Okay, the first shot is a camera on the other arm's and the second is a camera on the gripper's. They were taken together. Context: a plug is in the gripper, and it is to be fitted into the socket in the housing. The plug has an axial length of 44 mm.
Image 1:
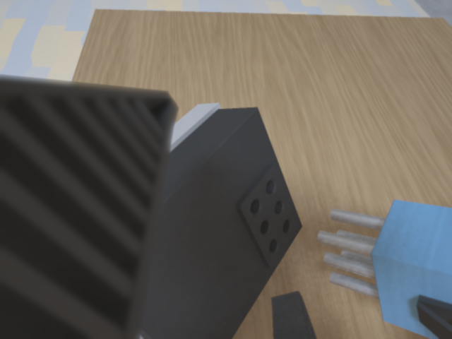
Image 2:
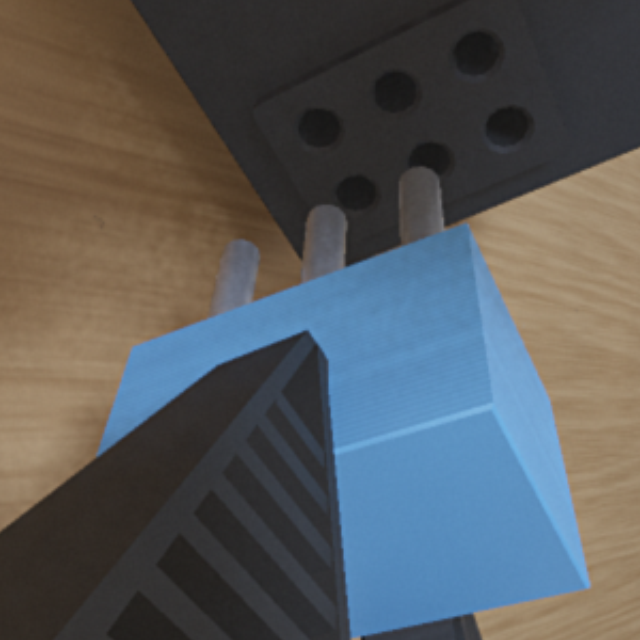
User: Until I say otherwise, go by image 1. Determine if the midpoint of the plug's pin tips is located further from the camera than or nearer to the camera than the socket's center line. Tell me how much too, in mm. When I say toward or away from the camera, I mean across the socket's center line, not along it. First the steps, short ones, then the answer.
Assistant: Image 1: tip at (332, 246), socket at (272, 217)
Image 2: tip at (348, 257), socket at (412, 130)
Let g be the gap along the axis, d the offset away from image 1's camera, and s the offset downward in image 1
s ≈ 5.5 mm
In image 1 it looks 25.1 mm out along the axis: 0.83 g + 0.55 d - 0.01 s = 25.1
In image 2 it looks -9.6 mm across the axis (right is positive): -0.58 d - 0.82 s = -9.6
Solving: g = 24.5 mm, d = 8.8 mm
Final answer: 8.8 mm further
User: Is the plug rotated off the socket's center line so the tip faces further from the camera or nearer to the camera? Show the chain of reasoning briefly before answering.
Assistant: If it were straight, the plug would be seen about 67° from end-on
It's seen about 69° from end-on
Its rear end leans 69 - 67 = 2° further from the camera, so its tip points nearer to the camera
Final answer: nearer
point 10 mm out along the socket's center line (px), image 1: (293, 222)
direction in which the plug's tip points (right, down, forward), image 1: [-0.75, -0.10, 0.66]
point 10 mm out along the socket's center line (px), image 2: (416, 163)
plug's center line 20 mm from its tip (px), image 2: (343, 368)
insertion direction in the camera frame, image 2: [0.04, -0.63, 0.78]
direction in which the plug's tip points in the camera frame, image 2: [0.05, -0.65, 0.76]
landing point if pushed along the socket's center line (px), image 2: (350, 163)
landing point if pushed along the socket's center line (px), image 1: (280, 232)
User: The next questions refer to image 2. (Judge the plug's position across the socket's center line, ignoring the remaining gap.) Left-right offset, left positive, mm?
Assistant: 9.2 mm
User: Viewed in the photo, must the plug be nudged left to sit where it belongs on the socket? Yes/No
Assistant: No
